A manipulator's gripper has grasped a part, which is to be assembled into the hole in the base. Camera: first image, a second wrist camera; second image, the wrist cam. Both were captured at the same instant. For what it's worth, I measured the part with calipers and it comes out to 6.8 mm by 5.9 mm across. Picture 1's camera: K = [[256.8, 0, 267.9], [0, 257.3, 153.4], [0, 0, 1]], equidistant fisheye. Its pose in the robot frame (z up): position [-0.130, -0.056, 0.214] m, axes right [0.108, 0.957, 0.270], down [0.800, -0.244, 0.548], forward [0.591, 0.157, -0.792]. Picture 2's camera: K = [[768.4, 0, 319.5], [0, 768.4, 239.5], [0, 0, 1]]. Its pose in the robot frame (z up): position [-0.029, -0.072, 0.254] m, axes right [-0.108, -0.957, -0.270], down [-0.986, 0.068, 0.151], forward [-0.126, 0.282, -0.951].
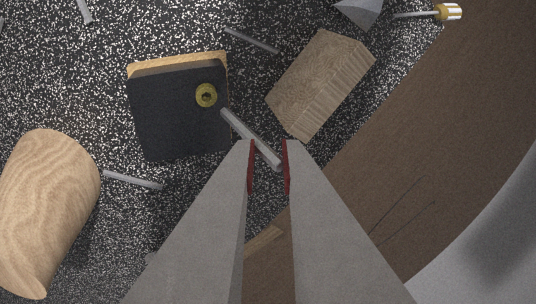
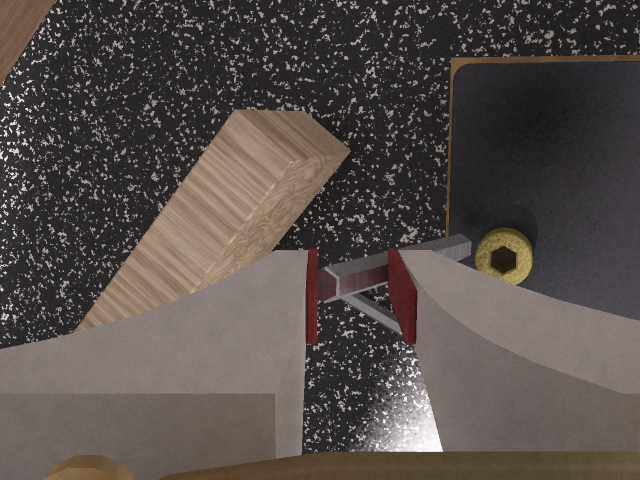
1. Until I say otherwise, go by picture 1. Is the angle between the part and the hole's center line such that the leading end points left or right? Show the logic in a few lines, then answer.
Leading end at (224, 111)
50 mm back along its center line: (263, 150)
If it were straight, that would be at (236, 153)
The difference has a component of 27.5 px right
At about 2.02 px/mm, that's 27.5 / 2.02 = 13.6 mm
Its back end leans asin(13.6 / 50) = 16° that way, so its leading end points left
Answer: left

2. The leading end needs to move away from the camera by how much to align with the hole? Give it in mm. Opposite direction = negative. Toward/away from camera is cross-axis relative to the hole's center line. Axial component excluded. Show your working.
Leading end at (224, 111), hole at (206, 97)
Gap along the axis ≈ 14.6 mm
Pushed straight in, it lands at (221, 102)
Its miss has a component of 8.7 px away from the camera
Scale that way ≈ 1.33 px/mm
Offset = 8.7 / 1.33 = 6.5 mm
Answer: -6.5

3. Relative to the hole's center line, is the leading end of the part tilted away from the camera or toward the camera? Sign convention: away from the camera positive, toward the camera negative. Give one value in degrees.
-4

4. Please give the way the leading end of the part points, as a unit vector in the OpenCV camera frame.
[-0.53, -0.51, 0.68]

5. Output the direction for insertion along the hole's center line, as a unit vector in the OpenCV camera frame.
[-0.27, -0.55, 0.79]

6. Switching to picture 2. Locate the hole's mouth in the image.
(503, 260)

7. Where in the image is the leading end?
(460, 246)

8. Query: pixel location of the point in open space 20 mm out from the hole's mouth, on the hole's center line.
(499, 274)

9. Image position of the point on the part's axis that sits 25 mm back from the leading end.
(418, 258)

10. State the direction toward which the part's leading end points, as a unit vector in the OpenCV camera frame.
[0.53, -0.10, 0.84]

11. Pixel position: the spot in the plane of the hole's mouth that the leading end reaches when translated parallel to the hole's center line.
(465, 238)
